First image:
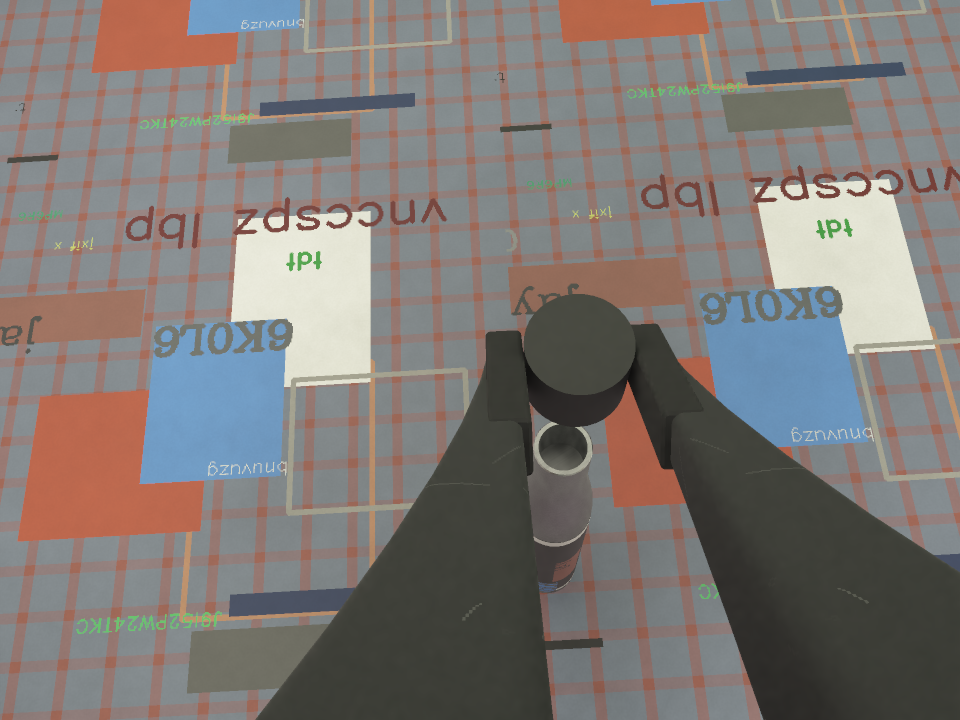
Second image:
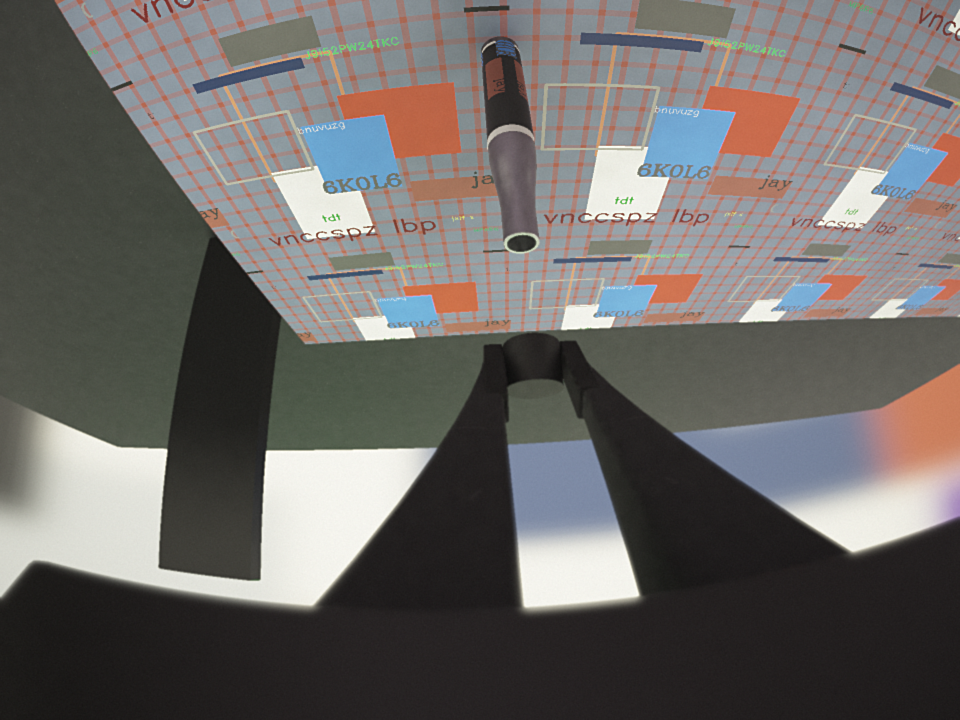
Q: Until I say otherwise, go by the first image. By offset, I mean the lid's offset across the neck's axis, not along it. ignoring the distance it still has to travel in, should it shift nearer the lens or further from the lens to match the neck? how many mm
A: further from the lens, 0.8 mm
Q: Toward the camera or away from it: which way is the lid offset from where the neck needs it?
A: Toward
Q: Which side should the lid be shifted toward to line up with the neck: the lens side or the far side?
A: the far side
